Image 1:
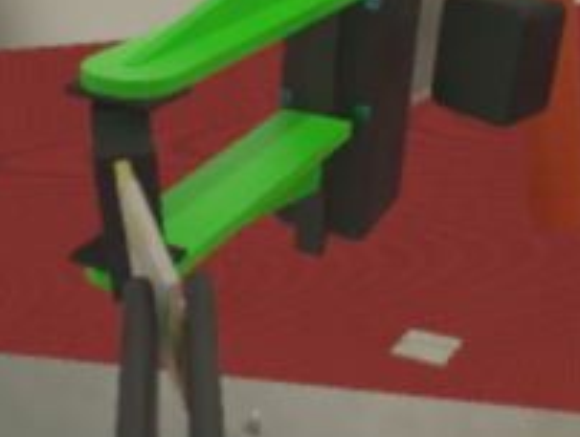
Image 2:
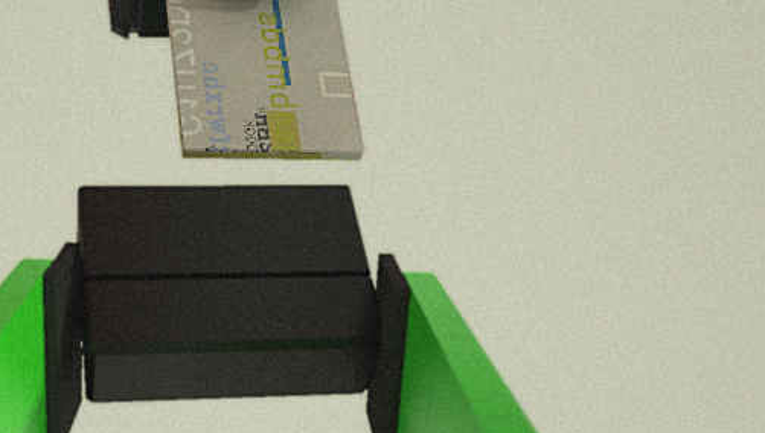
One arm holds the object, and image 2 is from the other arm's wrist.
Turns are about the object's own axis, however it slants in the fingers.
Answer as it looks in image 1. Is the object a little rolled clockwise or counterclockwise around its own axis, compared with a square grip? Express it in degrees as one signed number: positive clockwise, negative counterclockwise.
-1

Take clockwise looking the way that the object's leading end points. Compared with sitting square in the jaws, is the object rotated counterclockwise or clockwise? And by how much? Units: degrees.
1° counterclockwise

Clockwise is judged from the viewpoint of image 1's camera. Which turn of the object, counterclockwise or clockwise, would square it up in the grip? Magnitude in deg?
1° clockwise

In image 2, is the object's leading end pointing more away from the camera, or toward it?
Toward
